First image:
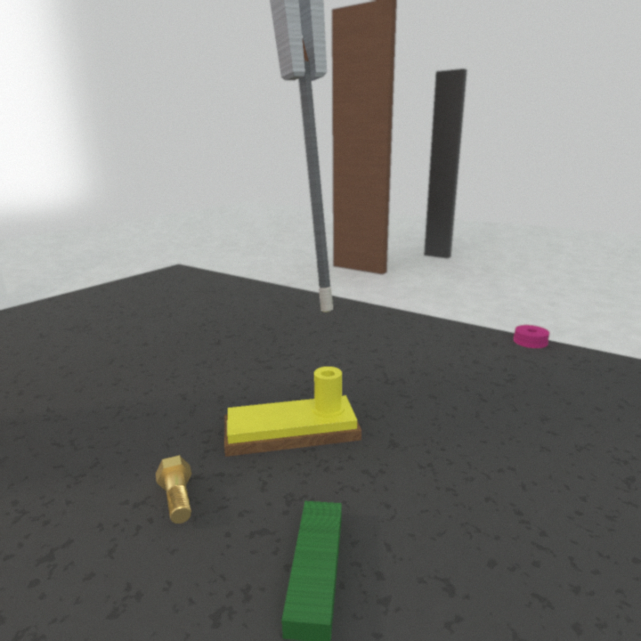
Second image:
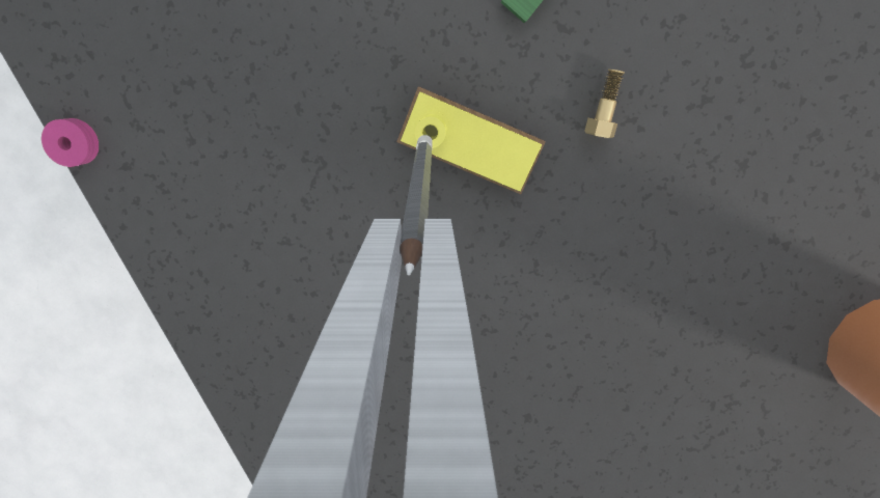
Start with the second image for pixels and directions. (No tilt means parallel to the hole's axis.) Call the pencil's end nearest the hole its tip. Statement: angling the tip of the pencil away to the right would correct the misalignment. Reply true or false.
true

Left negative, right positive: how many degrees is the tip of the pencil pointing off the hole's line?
-1.9°

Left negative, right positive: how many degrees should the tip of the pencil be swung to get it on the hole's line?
1.9°

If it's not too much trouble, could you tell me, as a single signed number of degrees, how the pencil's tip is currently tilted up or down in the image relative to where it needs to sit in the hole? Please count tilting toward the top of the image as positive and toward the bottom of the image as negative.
+5.8°

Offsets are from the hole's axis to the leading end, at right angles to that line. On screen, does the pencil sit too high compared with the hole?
No
